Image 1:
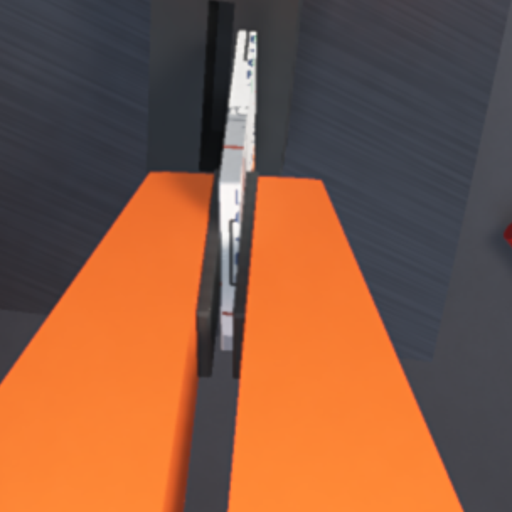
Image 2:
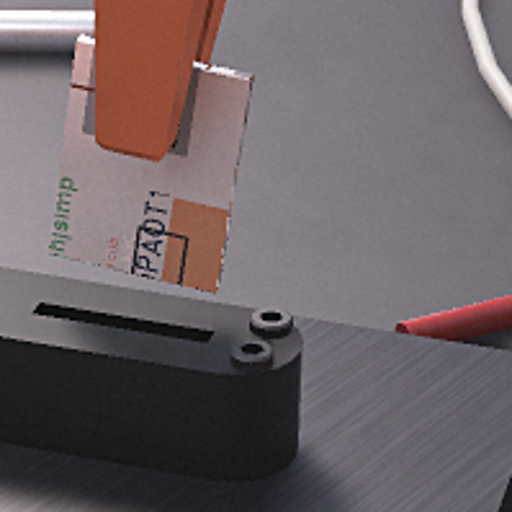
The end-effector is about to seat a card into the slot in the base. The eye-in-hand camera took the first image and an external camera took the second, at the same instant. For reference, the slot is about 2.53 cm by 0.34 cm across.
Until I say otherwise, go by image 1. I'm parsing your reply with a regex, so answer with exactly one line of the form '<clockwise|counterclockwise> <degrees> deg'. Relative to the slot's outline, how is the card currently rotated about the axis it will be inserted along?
counterclockwise 3.3 deg

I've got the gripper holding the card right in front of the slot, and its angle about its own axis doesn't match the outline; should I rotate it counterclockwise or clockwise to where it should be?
Rotate it 3.3° clockwise.

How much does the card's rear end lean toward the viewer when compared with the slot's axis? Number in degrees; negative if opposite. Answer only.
-5.5

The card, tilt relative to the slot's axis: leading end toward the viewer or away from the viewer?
Toward

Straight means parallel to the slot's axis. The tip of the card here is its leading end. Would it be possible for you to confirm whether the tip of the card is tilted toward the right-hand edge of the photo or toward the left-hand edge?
It is tilted toward the left-hand edge.

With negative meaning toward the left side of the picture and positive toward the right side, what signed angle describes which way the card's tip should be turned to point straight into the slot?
+4.5°

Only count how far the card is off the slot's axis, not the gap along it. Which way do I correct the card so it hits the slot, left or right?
left

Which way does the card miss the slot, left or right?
right
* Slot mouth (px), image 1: (215, 91)
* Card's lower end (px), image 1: (246, 113)
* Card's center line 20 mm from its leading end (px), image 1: (237, 206)
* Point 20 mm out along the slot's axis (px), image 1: (193, 162)
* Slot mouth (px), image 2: (122, 322)
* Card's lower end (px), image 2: (133, 271)
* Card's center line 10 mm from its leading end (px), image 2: (143, 206)
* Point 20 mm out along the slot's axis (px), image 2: (124, 191)
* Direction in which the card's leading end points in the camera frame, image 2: [-0.17, 0.89, 0.42]
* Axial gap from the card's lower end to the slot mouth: 6 mm
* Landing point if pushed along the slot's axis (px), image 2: (133, 306)
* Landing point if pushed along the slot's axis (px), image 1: (251, 95)

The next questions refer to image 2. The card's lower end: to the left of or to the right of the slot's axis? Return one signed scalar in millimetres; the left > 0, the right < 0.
-1

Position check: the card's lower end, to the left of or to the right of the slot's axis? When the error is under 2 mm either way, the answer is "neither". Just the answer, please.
neither
